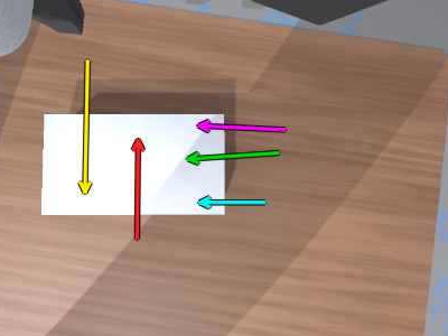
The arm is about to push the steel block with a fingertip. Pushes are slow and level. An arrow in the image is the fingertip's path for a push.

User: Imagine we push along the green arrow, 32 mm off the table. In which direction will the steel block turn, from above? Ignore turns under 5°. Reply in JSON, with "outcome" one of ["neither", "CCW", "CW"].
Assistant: {"outcome": "neither"}
